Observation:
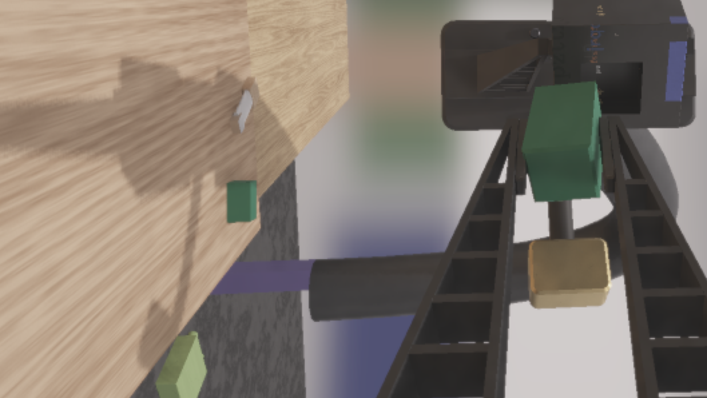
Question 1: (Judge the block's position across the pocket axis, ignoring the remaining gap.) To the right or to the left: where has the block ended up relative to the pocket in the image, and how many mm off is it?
To the left, 11 mm
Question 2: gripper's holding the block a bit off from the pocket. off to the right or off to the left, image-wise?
to the left
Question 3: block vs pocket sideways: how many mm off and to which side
11 mm, left
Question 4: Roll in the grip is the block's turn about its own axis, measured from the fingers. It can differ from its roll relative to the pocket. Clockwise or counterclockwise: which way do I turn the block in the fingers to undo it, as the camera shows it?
clockwise
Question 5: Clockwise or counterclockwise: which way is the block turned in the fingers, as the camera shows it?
counterclockwise
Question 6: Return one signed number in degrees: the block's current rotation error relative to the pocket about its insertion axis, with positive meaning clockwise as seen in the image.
-8
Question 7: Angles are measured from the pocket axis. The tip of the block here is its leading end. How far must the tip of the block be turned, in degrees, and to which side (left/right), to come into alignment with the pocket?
4 degrees, left
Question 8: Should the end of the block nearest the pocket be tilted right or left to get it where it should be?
left
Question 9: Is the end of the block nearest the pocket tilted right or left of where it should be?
right
